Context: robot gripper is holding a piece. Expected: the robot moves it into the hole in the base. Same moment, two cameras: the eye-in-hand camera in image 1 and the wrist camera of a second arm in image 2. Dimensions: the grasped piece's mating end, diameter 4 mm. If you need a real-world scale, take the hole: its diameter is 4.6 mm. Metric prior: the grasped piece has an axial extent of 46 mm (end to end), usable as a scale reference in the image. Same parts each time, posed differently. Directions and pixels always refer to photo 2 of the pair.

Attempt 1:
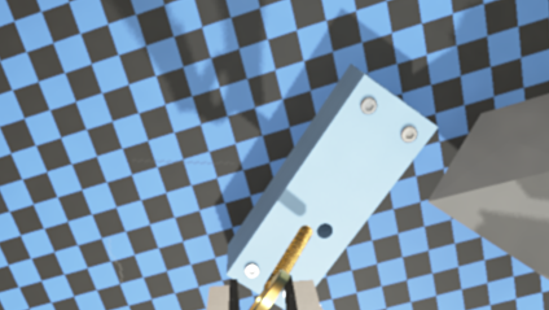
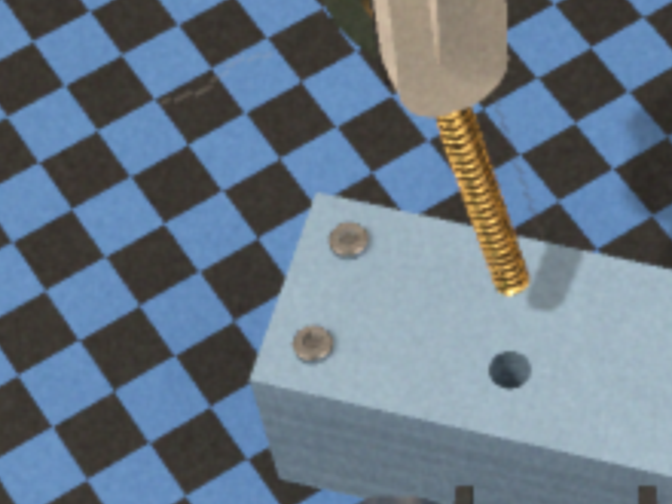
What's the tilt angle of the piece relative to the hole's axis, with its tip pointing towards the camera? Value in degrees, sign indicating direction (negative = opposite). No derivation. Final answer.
17.3
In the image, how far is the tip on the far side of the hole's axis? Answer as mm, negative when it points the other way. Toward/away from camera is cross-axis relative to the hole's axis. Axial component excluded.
6.5
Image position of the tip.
(513, 284)
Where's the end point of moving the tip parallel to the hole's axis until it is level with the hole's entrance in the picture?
(514, 317)
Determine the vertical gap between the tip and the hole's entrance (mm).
7.0 mm

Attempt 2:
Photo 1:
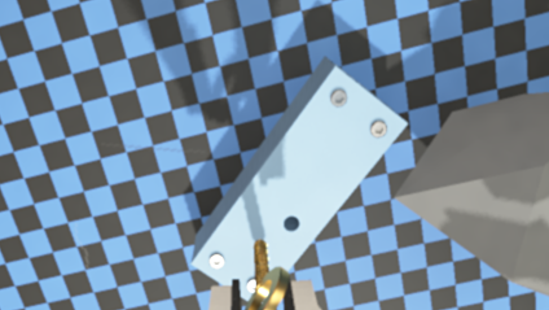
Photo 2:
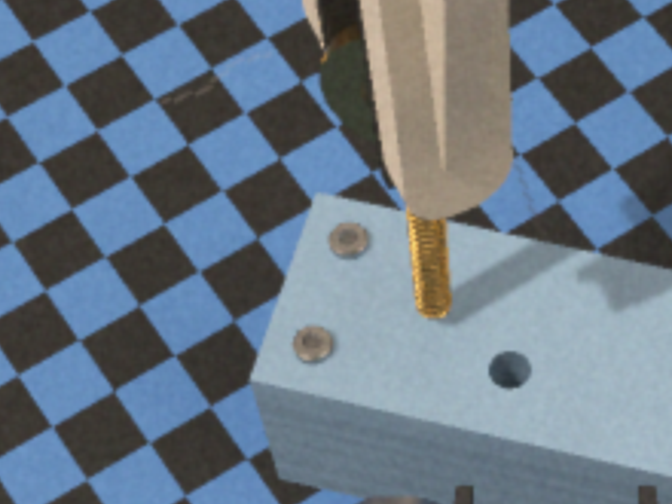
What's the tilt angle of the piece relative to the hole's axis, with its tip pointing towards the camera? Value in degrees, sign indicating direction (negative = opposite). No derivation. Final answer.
0.4
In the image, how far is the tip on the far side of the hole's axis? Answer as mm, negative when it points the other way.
7.0
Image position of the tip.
(433, 304)
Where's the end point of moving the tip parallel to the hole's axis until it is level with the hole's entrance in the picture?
(435, 318)
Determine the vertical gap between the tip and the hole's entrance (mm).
3.1 mm

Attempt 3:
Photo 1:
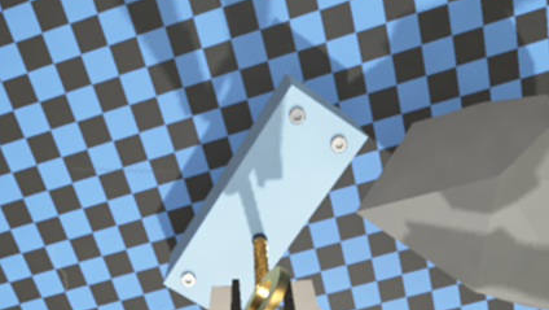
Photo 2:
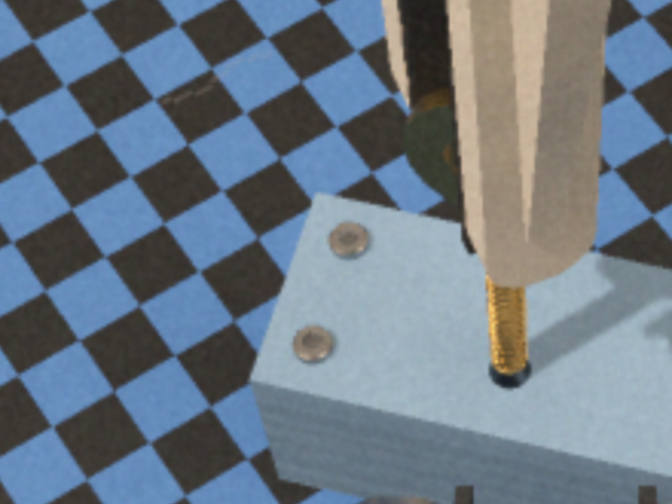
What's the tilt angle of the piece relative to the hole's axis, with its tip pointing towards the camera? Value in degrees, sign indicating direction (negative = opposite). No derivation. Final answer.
0.0
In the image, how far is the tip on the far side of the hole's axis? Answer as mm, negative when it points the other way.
0.0
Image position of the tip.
(509, 358)
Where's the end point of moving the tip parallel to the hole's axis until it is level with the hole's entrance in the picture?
(509, 369)
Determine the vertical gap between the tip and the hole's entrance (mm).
2.5 mm

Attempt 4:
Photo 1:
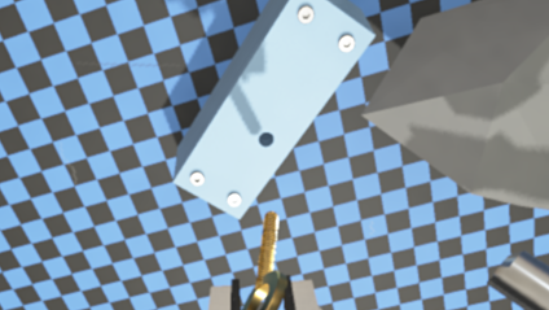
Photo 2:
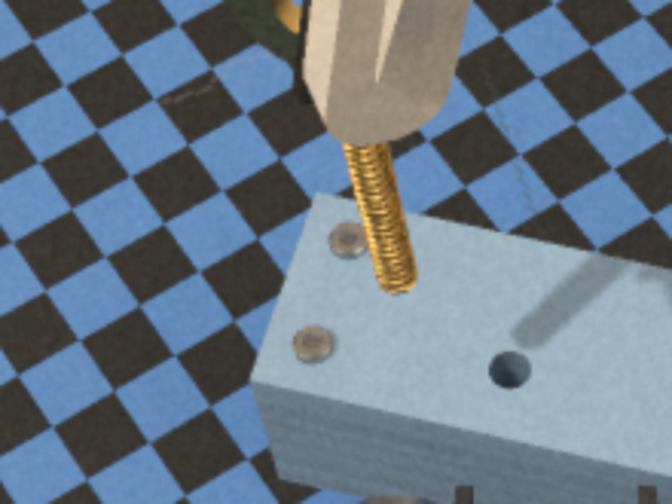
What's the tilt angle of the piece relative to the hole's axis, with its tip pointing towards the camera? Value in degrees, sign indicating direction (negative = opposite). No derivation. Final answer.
5.6
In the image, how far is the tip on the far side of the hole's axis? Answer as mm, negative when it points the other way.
-3.0
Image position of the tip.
(398, 278)
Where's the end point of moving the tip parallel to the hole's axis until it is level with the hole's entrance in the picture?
(415, 403)
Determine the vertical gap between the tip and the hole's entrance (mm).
25.7 mm

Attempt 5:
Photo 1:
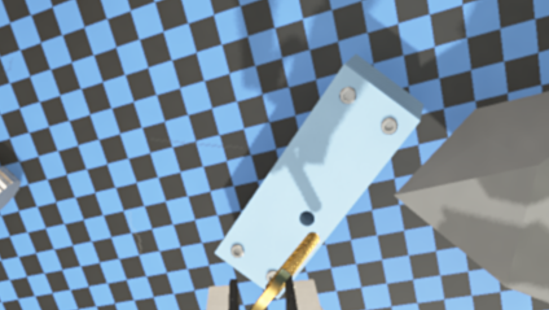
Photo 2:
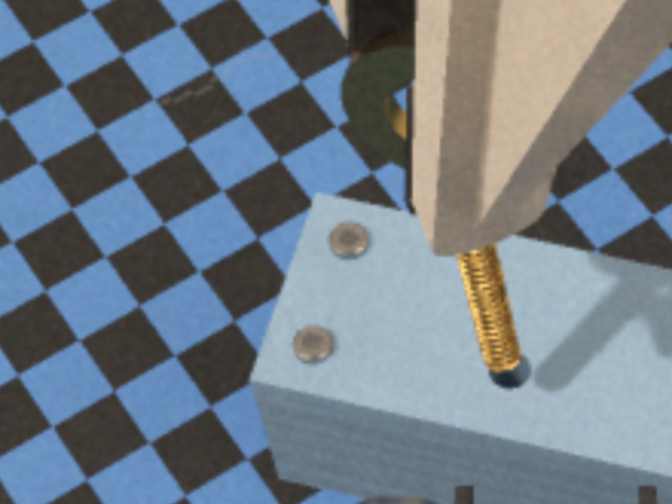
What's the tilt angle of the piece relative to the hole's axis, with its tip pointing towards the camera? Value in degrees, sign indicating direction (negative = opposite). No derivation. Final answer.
6.3
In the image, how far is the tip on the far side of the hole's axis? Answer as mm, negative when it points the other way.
-4.2
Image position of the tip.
(502, 357)
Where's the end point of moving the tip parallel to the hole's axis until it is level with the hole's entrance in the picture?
(504, 404)
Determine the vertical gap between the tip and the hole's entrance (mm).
10.5 mm

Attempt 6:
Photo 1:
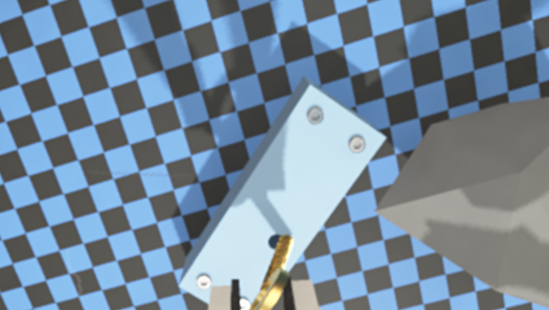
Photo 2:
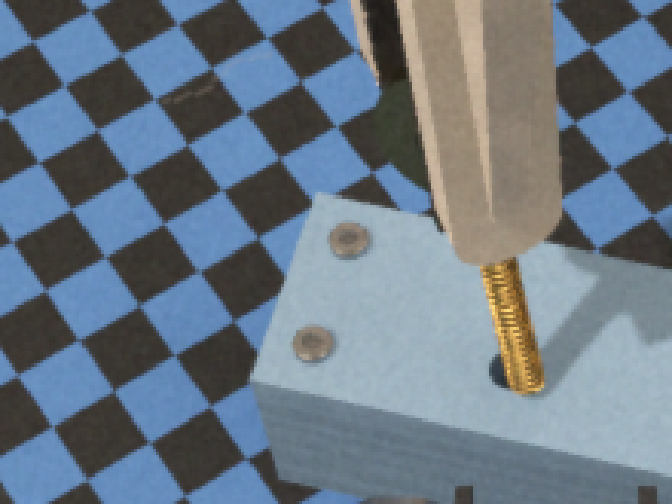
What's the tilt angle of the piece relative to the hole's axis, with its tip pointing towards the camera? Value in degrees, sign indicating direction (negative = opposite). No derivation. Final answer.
9.0
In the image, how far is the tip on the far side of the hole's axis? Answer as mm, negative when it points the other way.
-2.4
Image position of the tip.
(526, 381)
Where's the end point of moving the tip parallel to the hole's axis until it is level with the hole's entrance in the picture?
(527, 389)
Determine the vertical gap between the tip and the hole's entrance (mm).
1.7 mm
